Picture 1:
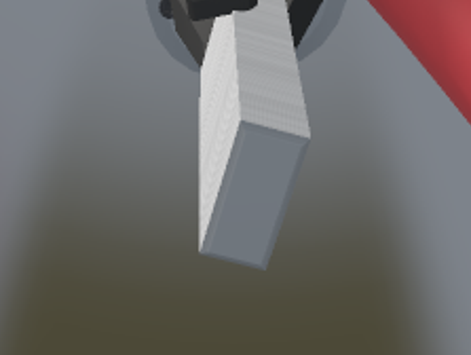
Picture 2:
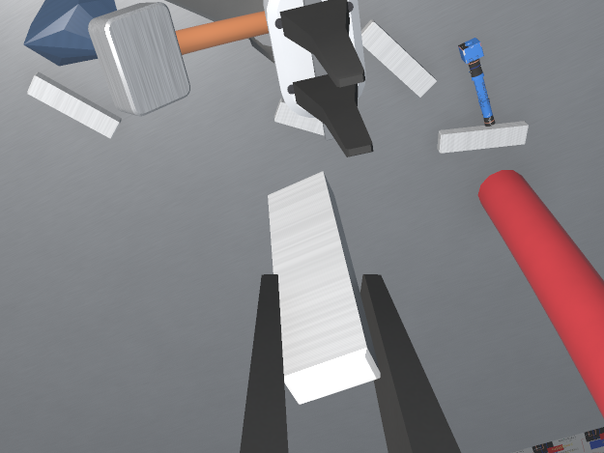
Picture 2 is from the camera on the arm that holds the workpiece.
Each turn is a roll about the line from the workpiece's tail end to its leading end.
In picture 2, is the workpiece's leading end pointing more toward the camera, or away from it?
away

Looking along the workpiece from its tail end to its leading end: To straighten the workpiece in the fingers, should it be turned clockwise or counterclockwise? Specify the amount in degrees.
clockwise, 26 degrees

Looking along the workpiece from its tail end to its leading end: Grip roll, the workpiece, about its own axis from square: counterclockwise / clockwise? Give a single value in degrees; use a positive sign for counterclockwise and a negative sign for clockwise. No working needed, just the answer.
26
